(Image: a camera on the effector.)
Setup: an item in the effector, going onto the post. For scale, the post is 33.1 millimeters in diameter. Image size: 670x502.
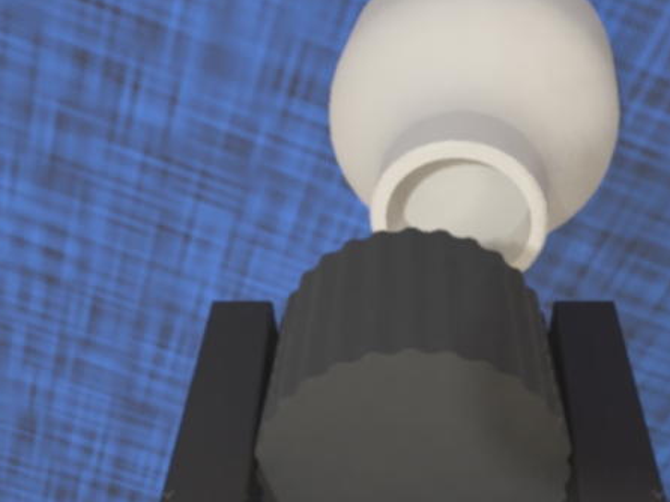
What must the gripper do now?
Swing the item's back end 6 deg to the left and 3 deg further from the camera, pivoting on its leading end. Move the item 0.004 m to the right and 0.009 m further from the camera. Then push it straight on.
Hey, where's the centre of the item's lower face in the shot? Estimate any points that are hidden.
[413, 342]
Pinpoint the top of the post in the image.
[458, 223]
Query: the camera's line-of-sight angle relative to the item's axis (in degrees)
37 deg
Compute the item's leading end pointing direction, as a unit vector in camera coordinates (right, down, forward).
[0.00, -0.56, 0.83]
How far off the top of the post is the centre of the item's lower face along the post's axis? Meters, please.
0.047 m
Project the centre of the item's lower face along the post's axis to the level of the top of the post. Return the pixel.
[442, 176]
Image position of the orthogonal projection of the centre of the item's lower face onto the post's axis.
[433, 394]
